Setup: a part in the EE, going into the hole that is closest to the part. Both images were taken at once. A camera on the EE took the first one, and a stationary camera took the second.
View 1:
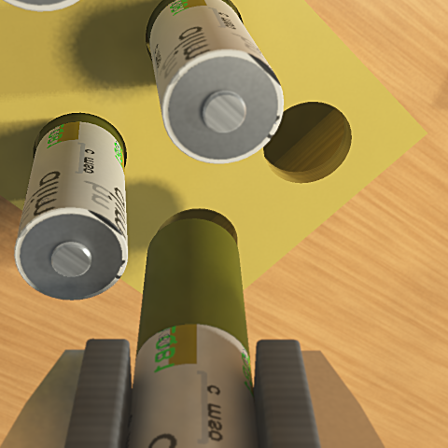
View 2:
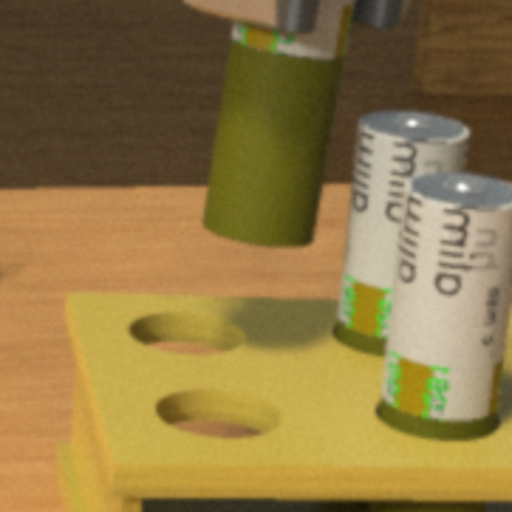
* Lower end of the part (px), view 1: (193, 256)
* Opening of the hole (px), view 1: (195, 244)
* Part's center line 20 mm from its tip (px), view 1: (192, 323)
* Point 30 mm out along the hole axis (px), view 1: (213, 332)
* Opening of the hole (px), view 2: (187, 333)
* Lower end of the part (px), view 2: (257, 234)
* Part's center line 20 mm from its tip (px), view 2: (277, 113)
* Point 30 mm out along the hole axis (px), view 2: (201, 159)
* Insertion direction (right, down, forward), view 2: [-0.08, 0.93, 0.36]
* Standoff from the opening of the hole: 19 mm
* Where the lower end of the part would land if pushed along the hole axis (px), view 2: (247, 345)
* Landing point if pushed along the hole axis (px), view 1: (183, 206)
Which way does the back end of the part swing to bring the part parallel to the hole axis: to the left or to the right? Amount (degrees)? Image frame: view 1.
Right, 6°
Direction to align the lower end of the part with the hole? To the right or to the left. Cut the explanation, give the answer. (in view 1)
Right
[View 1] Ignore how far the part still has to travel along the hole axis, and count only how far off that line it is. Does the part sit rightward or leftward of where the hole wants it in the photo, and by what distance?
Leftward, 1 mm
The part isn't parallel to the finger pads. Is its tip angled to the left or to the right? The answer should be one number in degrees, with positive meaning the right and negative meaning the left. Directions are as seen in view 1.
0
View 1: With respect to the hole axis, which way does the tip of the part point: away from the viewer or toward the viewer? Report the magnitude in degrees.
Away, 2°
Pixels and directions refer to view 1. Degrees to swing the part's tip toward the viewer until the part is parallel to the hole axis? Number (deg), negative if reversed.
2
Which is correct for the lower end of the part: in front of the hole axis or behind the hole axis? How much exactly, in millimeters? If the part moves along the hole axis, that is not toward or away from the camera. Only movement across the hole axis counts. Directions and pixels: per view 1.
In front, 11 mm
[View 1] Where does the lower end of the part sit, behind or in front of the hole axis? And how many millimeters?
In front, 11 mm
